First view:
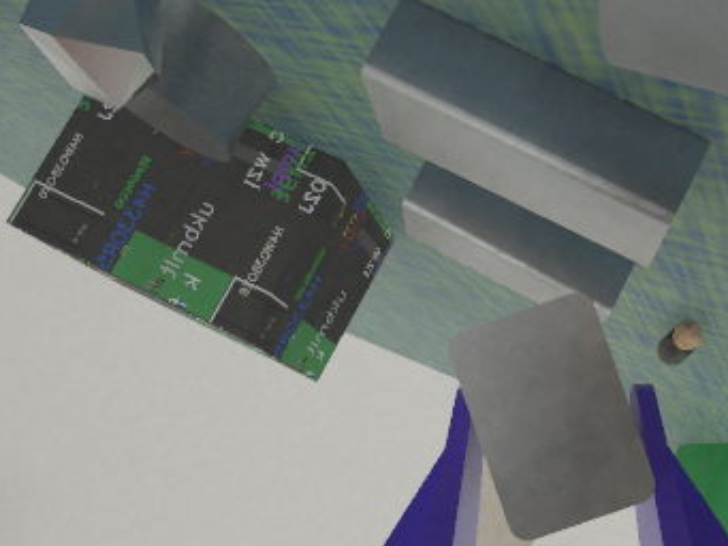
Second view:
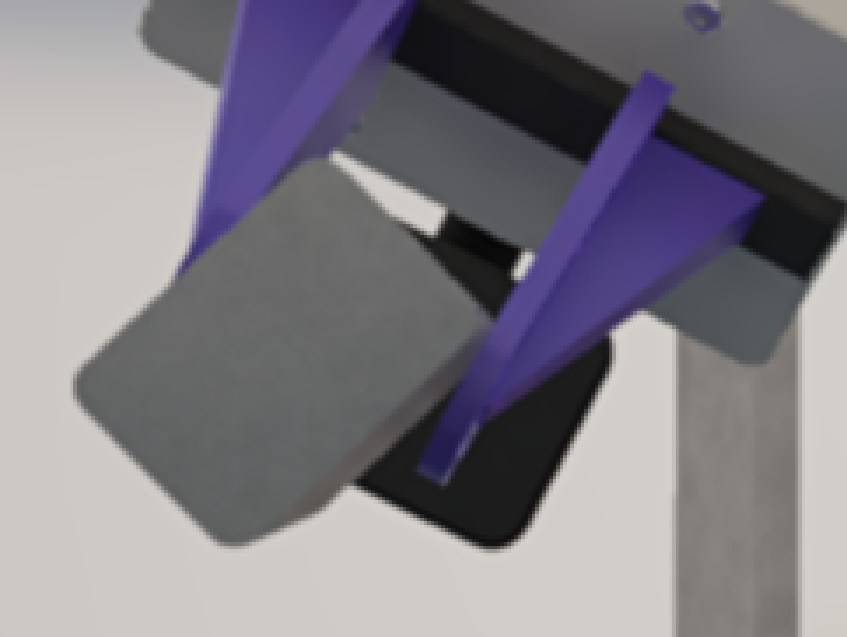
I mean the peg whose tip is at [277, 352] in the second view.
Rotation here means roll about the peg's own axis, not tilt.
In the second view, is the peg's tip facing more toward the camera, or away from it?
toward
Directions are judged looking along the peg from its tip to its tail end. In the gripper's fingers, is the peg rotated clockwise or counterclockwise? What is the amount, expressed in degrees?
18.2° clockwise
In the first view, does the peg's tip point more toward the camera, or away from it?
away
